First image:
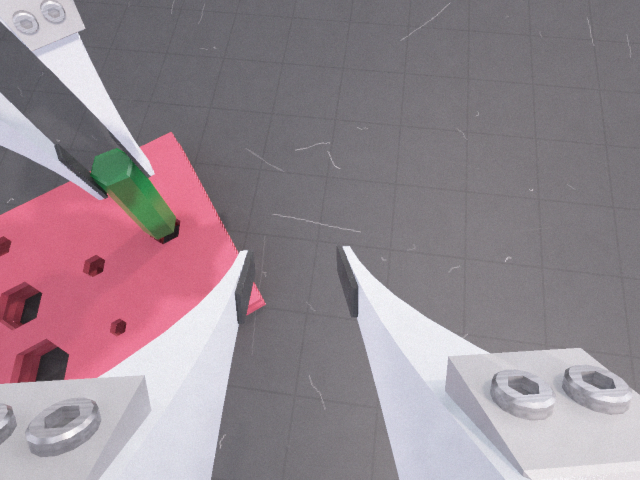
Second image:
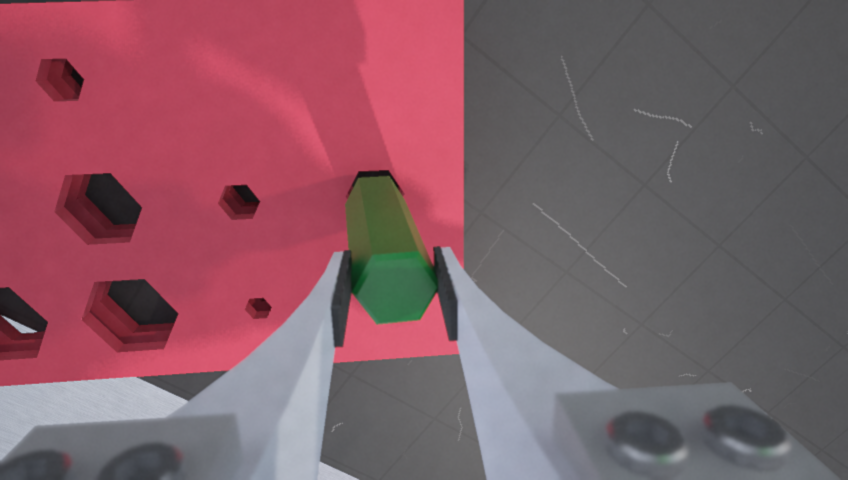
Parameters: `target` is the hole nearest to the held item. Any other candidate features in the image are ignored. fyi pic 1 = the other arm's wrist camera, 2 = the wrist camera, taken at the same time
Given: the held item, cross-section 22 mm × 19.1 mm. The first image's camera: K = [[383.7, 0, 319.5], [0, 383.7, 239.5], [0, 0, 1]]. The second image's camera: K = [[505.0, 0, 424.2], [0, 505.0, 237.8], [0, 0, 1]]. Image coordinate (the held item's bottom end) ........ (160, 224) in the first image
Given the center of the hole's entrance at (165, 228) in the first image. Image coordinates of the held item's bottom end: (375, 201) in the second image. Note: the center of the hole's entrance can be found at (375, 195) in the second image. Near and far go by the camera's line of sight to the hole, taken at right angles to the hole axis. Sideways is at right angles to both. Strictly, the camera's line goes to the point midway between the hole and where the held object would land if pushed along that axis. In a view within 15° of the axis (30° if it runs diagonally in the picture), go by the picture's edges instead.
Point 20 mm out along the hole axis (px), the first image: (152, 217)
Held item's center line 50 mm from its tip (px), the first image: (129, 186)
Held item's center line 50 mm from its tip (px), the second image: (388, 256)
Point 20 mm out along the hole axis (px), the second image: (374, 213)
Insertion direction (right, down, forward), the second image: [-0.08, -0.39, 0.92]
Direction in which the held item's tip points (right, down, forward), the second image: [-0.17, -0.37, 0.91]
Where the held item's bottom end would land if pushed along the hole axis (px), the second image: (375, 195)
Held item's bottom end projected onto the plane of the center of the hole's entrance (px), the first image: (165, 228)
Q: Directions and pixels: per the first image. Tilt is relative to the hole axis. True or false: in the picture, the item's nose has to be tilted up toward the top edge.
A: True
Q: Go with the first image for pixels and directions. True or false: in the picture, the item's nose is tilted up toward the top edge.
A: False
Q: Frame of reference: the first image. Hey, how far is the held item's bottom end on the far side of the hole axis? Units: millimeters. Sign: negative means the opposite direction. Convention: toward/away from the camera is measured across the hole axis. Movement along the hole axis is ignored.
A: 0.0
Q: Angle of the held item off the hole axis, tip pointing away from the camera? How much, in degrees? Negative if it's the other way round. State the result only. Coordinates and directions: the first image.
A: 1
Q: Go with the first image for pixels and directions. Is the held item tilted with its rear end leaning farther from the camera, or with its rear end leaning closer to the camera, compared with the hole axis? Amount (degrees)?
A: Closer, 1 degree
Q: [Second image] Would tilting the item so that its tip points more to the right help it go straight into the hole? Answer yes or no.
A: yes
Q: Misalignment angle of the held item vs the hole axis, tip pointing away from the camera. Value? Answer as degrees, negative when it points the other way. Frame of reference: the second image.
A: 1
